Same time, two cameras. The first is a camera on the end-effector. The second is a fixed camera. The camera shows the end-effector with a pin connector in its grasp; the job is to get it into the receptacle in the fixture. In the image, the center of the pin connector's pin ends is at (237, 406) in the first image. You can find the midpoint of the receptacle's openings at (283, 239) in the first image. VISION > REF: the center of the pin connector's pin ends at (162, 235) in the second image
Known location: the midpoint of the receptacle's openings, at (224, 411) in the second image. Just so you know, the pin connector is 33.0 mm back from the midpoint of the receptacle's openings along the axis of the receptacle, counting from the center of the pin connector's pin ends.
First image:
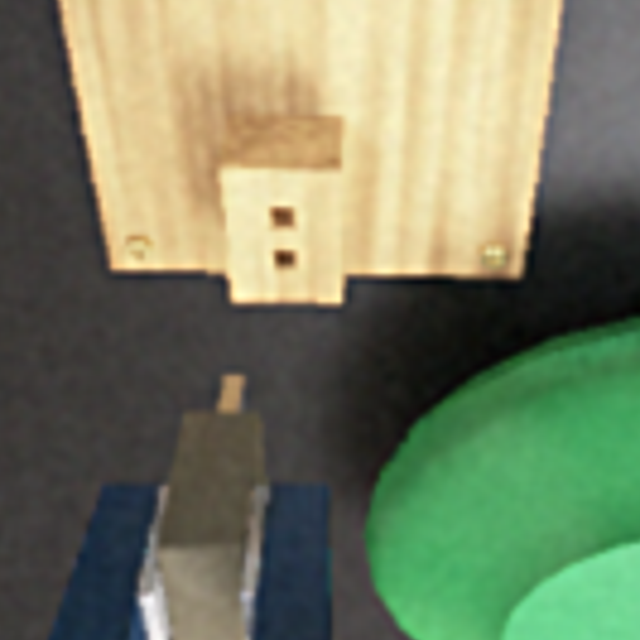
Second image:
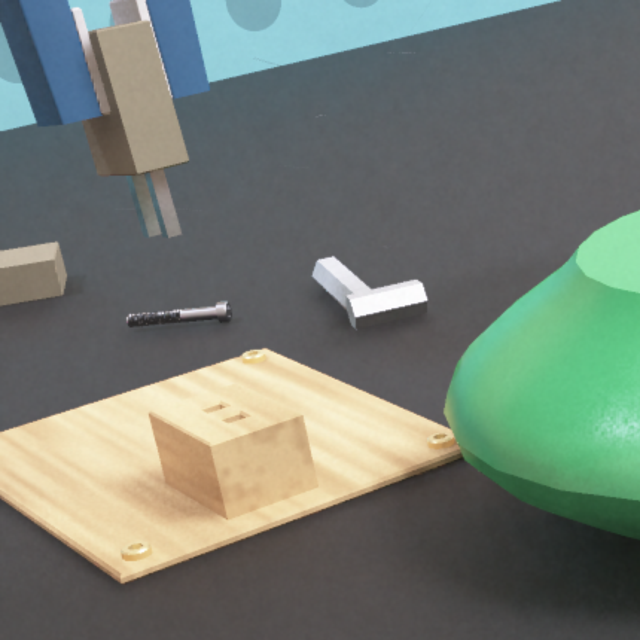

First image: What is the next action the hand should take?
Swing the pin connector's back end 8.1° to the far side, pivoting on its tip. Shift the pin connector 4 mm right and 2 mm to the near side. Then guide it straight in.
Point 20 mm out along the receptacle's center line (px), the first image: (273, 331)
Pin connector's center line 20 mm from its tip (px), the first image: (220, 514)
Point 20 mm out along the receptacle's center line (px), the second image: (198, 302)
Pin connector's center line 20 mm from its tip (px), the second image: (127, 114)
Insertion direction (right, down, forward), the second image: [0.10, 0.90, 0.43]
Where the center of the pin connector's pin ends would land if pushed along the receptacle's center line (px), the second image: (206, 420)
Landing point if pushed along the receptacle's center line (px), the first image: (257, 246)
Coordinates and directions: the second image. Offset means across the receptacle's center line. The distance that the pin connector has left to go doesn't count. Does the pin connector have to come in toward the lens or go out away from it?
out
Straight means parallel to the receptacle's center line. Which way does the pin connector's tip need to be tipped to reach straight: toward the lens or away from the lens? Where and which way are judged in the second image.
Away from the lens, by 7.6°.
